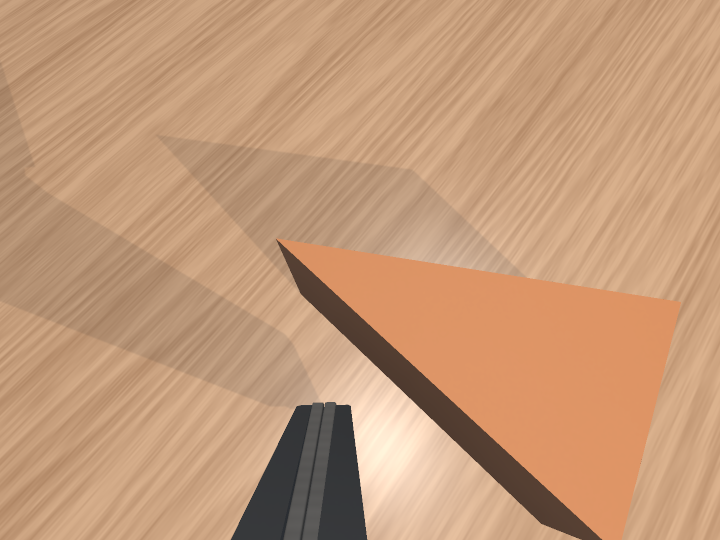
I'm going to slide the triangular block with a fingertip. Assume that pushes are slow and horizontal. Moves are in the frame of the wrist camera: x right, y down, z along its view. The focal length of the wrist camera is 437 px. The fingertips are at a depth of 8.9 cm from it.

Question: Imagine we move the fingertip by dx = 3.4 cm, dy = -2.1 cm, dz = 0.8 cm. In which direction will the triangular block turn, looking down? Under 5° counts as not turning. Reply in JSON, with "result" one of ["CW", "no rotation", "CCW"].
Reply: {"result": "CW"}

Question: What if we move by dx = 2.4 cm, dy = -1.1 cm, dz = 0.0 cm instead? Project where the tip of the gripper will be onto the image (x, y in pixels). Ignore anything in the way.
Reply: [442, 364]

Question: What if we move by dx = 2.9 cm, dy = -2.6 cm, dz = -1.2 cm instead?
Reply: [482, 298]
